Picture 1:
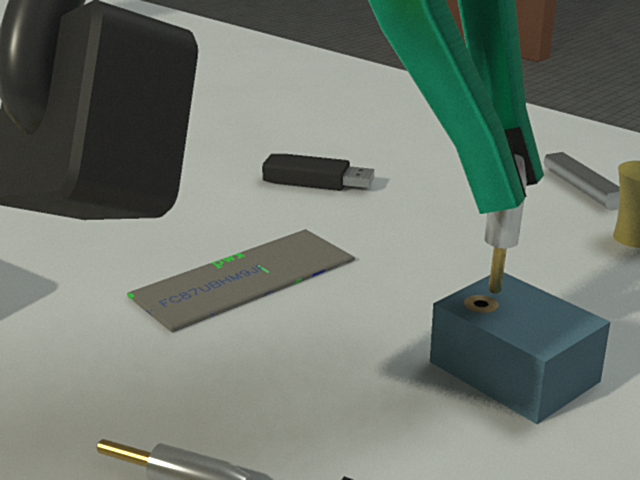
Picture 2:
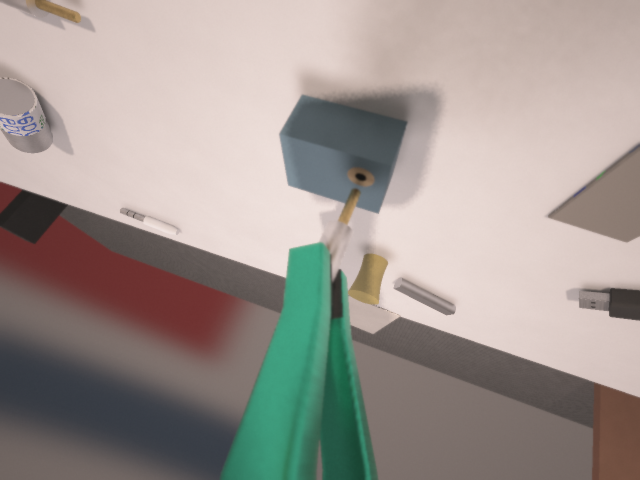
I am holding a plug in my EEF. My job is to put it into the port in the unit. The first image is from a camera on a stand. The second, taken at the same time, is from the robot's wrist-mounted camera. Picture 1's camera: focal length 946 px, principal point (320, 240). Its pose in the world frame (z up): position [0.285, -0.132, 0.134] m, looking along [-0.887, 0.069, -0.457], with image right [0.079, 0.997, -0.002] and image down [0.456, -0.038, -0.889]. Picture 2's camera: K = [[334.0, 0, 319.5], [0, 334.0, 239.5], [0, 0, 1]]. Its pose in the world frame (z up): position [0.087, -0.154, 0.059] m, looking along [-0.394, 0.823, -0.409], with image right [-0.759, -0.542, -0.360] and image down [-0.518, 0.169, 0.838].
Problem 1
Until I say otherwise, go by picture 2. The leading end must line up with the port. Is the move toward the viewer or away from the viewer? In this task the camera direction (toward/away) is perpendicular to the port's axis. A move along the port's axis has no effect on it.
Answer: toward
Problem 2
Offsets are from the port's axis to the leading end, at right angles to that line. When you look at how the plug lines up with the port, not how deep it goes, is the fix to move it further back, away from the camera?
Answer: No
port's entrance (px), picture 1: (481, 303)
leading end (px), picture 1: (494, 291)
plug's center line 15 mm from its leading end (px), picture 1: (500, 249)
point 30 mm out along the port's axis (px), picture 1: (488, 216)
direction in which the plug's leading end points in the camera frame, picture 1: [-0.03, 0.89, 0.46]
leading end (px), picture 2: (356, 190)
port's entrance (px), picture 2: (360, 177)
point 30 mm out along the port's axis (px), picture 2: (333, 244)
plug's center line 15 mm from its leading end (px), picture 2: (343, 221)
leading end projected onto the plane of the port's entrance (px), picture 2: (358, 185)
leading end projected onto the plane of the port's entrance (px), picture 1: (493, 298)
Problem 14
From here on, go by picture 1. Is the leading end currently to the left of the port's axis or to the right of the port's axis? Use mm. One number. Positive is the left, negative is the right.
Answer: -3.7
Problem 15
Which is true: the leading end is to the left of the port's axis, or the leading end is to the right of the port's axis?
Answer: right
